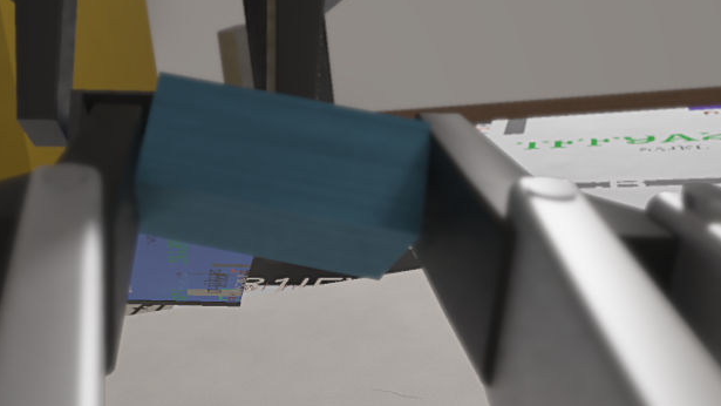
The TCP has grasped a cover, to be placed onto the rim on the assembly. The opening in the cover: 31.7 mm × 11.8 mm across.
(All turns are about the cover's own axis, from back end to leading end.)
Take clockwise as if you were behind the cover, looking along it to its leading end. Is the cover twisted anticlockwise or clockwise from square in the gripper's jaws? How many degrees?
9° clockwise

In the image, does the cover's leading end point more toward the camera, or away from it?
Away

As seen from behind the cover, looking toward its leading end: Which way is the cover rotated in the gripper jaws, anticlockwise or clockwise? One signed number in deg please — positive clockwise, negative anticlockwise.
9
